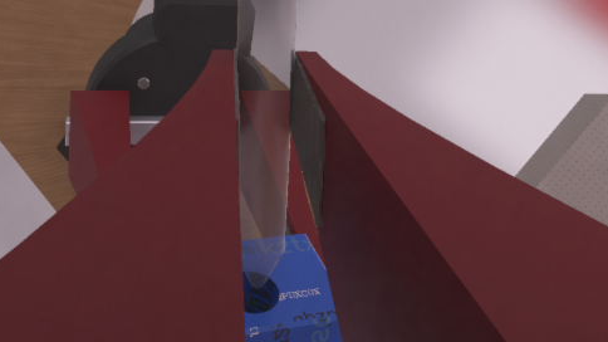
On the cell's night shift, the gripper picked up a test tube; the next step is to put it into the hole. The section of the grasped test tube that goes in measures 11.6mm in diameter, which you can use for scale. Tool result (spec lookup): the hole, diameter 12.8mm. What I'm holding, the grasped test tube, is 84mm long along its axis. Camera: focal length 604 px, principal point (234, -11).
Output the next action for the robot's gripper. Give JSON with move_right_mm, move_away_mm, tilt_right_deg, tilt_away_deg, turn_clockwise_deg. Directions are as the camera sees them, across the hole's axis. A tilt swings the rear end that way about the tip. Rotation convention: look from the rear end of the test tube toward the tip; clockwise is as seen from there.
{"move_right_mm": -1.1, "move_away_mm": -2.4, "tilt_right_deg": 4, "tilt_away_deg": 3, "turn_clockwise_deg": 0}

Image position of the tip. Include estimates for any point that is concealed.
(257, 283)

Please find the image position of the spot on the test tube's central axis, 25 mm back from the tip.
(260, 190)

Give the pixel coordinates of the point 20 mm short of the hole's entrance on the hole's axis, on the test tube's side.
(260, 214)

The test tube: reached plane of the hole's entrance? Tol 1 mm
Yes

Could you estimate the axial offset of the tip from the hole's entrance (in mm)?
0.2 mm

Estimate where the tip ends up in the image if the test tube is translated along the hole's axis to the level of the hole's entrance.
(257, 284)

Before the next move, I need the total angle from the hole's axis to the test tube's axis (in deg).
5 degrees
